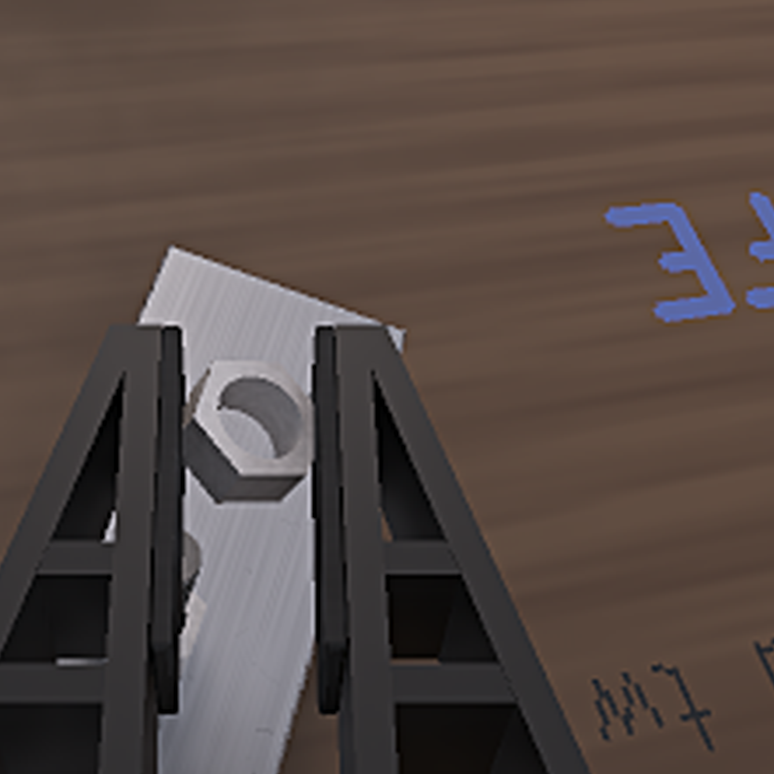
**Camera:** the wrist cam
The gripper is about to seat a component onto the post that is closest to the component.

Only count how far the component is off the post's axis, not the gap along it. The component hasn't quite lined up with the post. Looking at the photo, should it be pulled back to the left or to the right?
It should be pulled back to the left.
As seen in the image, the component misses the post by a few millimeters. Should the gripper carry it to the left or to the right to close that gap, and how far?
To the left, 2.1 mm
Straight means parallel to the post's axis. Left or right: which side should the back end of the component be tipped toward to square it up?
Left
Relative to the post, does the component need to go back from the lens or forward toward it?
Forward toward the lens, 1.1 mm.
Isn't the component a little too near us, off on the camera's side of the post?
No
